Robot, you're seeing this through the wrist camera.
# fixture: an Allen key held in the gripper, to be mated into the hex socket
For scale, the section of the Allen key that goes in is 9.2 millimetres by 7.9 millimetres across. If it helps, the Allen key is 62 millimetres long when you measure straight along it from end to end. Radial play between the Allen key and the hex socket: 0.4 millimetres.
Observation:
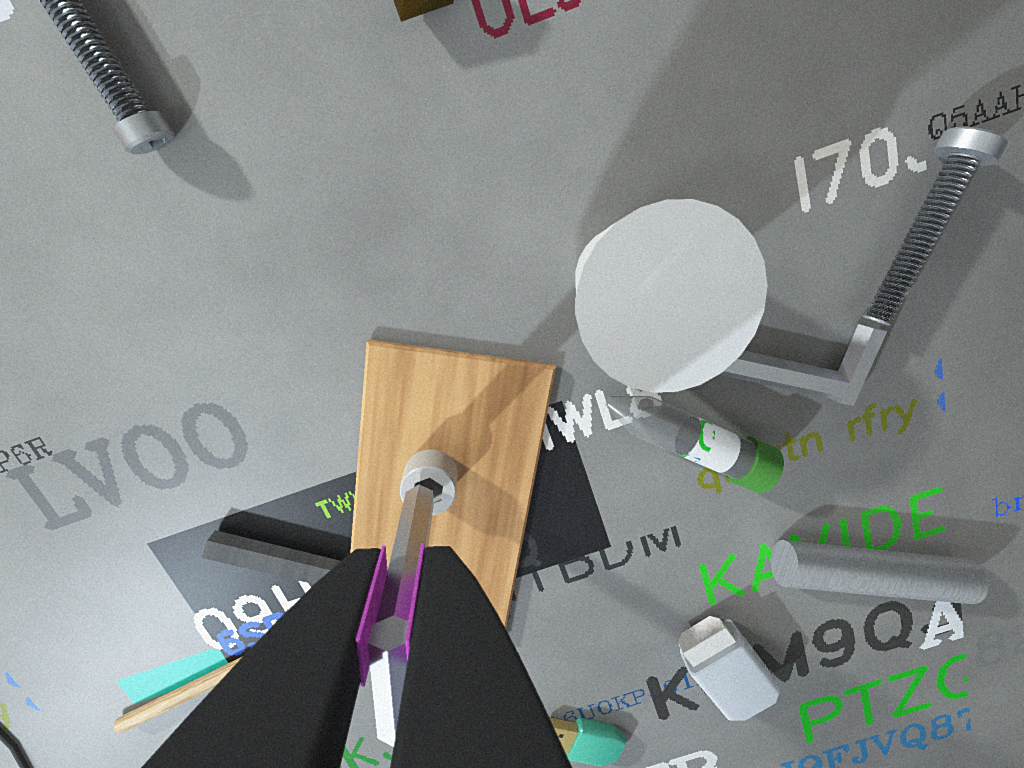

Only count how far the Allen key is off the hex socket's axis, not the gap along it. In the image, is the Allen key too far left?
Yes

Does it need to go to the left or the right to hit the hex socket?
right

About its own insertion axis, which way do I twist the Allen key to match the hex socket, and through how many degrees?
Clockwise, through 9 degrees.
